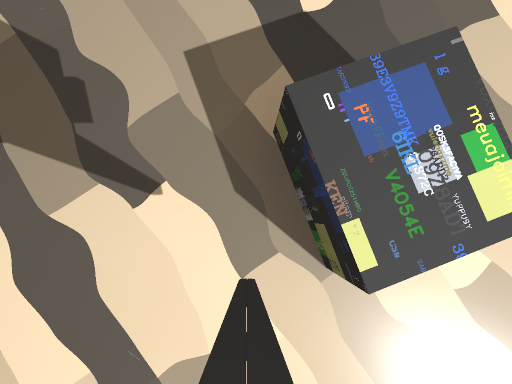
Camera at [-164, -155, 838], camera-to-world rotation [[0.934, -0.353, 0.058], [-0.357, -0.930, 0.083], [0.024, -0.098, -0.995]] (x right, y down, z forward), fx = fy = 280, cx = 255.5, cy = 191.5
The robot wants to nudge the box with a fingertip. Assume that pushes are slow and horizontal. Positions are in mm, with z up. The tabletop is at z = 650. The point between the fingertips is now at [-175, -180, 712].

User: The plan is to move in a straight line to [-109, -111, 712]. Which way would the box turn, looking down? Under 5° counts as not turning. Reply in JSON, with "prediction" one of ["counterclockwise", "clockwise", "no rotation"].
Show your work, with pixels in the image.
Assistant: The push goes from [247, 283] to [326, 90].
In the image, it goes mostly up.
The center of mass is at [380, 167]. Projected to the push's height, it's at [408, 155].
The push's line passes left of the center of mass.
Pushing up, left of the center of mass, turns it clockwise.
Answer: {"prediction": "clockwise"}
